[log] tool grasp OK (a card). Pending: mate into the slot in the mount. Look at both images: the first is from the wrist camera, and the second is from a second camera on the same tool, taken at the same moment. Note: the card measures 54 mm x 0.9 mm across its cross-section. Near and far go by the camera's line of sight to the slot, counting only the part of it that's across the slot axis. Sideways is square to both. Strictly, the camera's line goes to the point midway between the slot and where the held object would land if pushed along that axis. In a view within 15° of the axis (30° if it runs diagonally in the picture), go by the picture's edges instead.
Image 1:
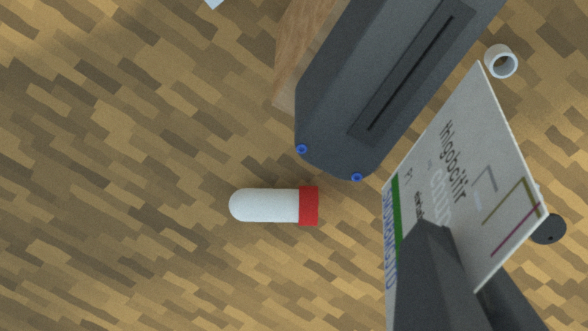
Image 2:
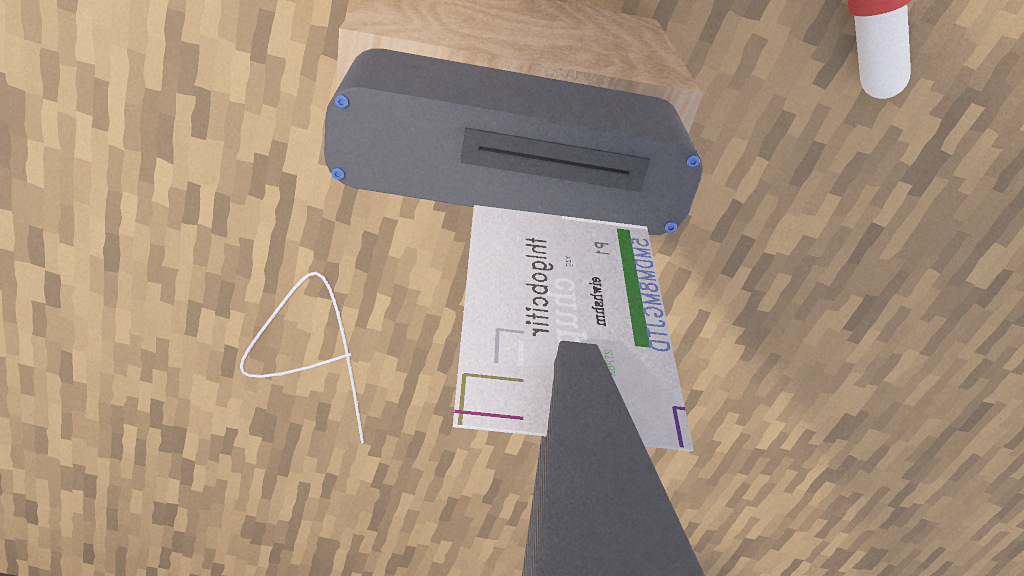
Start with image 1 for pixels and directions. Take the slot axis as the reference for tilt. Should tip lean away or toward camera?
toward

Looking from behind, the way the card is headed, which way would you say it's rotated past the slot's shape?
Counterclockwise.

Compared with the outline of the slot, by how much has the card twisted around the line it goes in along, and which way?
Anticlockwise, 2°.

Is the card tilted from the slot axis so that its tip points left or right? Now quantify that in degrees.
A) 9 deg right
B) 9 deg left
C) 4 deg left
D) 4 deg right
D

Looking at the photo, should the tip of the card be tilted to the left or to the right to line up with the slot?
To the left.
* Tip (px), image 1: (427, 128)
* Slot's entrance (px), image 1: (408, 76)
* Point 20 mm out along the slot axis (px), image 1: (416, 99)
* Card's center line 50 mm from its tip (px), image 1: (443, 211)
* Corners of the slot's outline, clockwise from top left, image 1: (449, 18), (452, 20), (371, 129), (368, 128)
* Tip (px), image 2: (561, 216)
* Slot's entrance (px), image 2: (555, 161)
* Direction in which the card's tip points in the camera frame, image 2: [0.01, -0.65, 0.76]
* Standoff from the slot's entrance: 41.4 mm
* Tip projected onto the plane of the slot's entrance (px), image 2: (554, 161)
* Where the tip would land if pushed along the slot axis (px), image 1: (408, 76)

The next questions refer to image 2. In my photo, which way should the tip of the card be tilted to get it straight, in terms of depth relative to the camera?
Away from the camera

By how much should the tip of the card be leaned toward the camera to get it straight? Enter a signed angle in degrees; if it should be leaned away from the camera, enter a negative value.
-6°
